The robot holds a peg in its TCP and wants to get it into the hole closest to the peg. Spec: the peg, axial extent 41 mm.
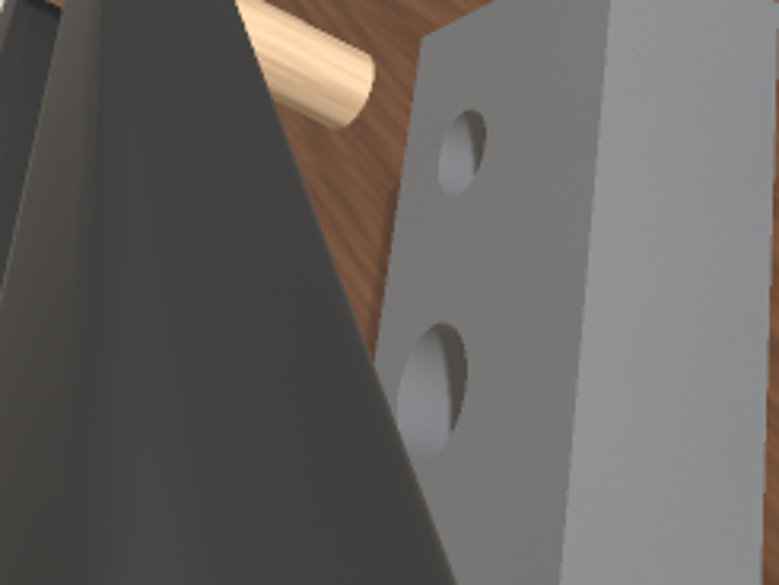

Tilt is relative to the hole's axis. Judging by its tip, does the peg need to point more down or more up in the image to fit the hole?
up

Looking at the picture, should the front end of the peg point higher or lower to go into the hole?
higher

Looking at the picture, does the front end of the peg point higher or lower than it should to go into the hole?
lower

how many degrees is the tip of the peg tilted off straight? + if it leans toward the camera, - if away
-6°

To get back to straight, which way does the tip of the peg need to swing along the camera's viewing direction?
Toward the camera

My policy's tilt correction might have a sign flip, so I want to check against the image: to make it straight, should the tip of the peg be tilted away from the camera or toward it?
The tip should be tilted toward the camera.

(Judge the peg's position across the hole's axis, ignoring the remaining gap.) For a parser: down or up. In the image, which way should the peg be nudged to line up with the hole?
down

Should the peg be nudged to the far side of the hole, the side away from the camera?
No

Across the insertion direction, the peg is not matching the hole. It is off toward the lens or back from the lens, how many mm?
Back from the lens, 2.9 mm.
